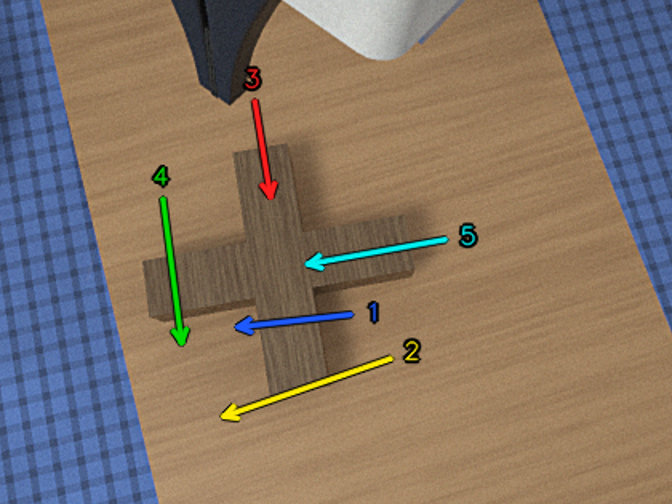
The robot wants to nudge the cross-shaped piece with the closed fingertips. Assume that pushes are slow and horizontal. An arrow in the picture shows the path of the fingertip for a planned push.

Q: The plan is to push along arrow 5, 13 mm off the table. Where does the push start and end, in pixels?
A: From (445, 239) to (308, 264)

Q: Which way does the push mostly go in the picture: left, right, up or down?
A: left

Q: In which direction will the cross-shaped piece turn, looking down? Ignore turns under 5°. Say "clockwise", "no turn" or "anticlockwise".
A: no turn
